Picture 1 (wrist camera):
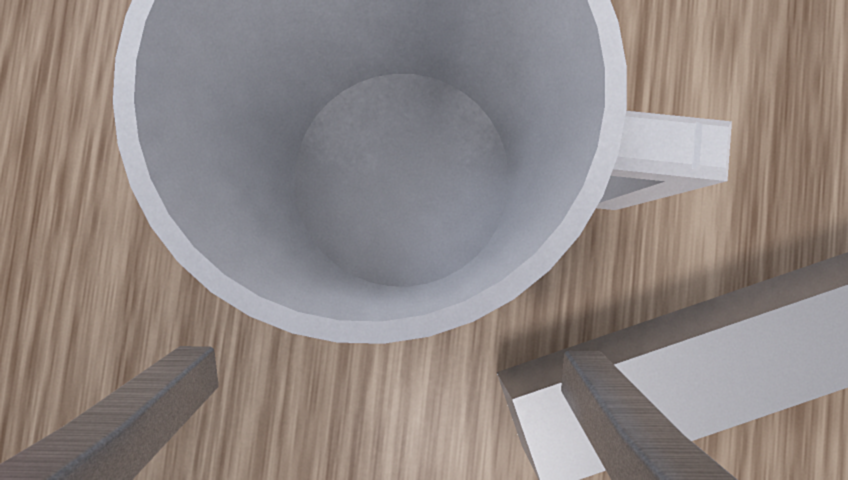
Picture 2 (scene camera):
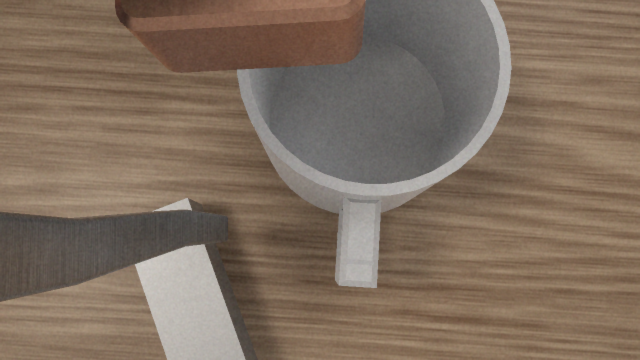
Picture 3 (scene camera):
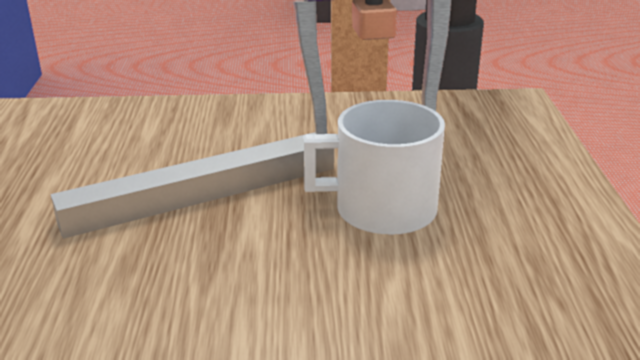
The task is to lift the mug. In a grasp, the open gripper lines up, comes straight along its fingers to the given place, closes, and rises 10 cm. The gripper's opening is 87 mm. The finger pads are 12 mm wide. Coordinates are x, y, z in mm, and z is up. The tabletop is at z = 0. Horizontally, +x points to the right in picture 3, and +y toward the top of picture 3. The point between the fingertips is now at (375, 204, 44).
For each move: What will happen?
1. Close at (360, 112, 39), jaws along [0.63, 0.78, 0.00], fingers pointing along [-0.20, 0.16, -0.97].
It's held firmly, and lifts cleanly.
